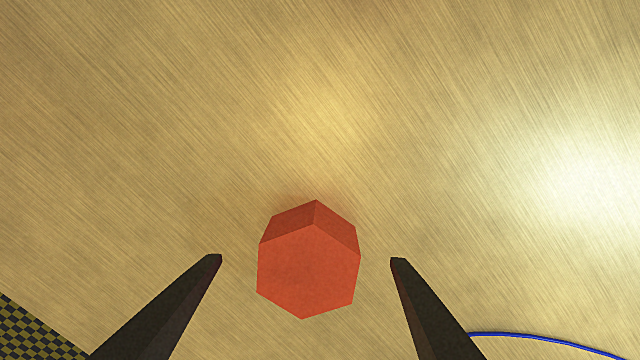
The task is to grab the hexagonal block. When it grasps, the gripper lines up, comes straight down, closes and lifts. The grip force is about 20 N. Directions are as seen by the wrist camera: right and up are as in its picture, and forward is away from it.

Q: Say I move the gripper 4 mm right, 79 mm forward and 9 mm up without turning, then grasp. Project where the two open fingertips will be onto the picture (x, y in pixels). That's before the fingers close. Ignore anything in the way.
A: (266, 214) and (366, 216)

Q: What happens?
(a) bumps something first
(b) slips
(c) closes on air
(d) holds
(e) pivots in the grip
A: b
